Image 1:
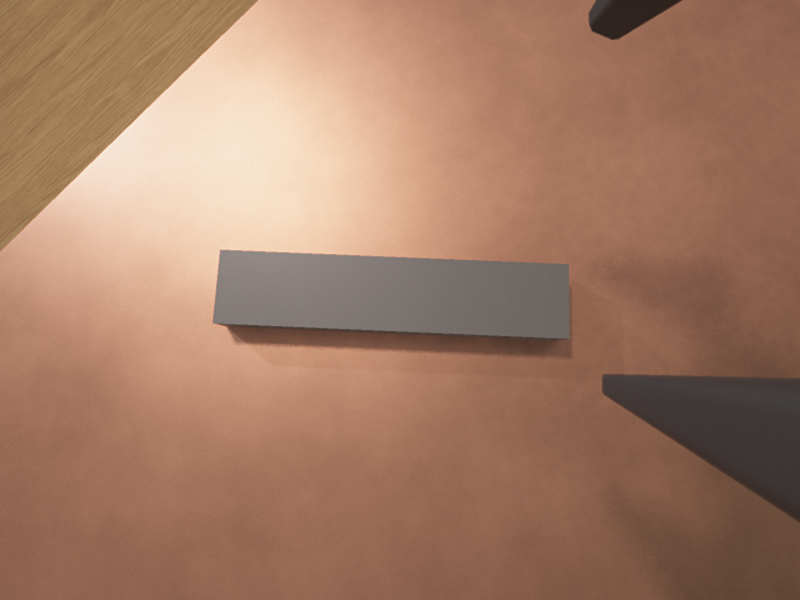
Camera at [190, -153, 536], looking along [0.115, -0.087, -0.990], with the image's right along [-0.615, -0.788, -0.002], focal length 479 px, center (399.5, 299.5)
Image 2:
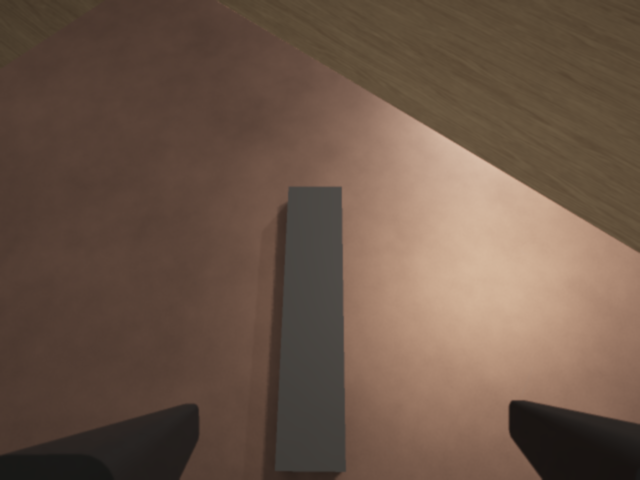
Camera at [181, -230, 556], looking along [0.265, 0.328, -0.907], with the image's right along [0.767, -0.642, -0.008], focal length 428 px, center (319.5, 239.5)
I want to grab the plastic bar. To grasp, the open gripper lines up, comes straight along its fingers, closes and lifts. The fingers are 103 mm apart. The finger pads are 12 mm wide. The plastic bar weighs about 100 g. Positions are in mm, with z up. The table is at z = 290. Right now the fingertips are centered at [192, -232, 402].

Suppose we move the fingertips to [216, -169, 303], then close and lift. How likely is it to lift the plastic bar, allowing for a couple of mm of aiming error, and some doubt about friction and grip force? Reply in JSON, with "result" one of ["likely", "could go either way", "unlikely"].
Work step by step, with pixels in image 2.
Open fingertips: [218, 313] and [388, 311]
Their height above the table: 13 mm
Way in: clear.
The fingers overlap it by 8 mm from their tips.
Width at the pads: 35 mm
Once gripped, the pads press on it head-on.
Weight: about 100 g
Center of mass: [313, 312]
The pads can hold that.
Answer: {"result": "likely"}
